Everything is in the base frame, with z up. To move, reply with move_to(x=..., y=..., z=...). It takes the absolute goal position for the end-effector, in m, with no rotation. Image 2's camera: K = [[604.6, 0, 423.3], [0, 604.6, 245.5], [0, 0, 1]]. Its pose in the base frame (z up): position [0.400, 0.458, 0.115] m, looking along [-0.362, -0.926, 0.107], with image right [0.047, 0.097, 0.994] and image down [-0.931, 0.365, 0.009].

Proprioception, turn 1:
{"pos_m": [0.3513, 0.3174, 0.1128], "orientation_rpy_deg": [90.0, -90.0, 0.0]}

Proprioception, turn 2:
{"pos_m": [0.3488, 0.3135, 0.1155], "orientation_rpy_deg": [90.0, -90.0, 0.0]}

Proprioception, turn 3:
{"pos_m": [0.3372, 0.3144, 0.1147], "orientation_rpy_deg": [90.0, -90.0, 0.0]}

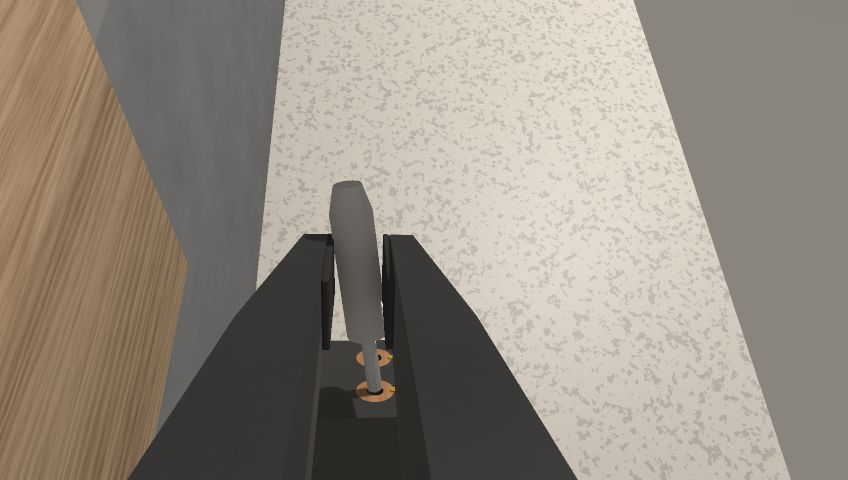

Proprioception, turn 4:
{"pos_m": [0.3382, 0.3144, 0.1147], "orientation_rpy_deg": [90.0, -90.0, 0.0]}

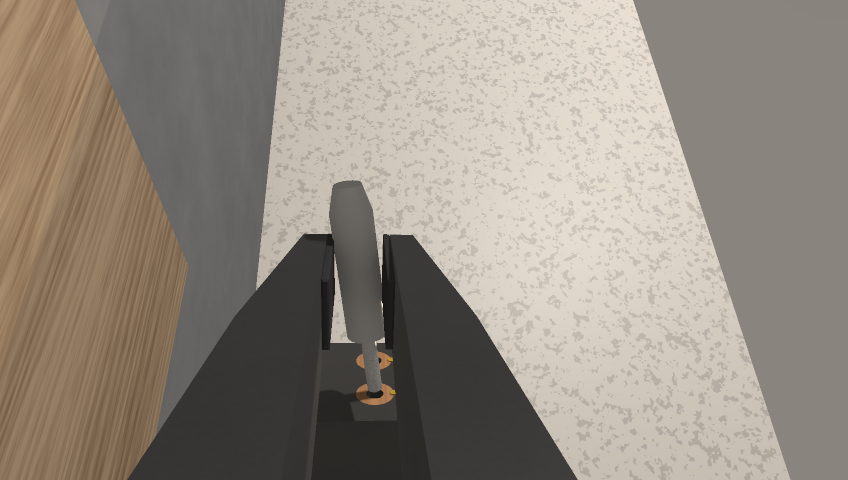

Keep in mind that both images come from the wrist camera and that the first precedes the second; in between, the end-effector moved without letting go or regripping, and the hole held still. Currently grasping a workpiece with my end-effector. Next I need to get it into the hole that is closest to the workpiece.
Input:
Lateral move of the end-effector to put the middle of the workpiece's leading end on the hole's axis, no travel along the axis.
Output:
move_to(x=0.3382, y=0.3144, z=0.1147)

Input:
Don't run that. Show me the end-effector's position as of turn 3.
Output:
[0.3372, 0.3144, 0.1147]

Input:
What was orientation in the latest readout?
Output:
[90.0, -90.0, 0.0]
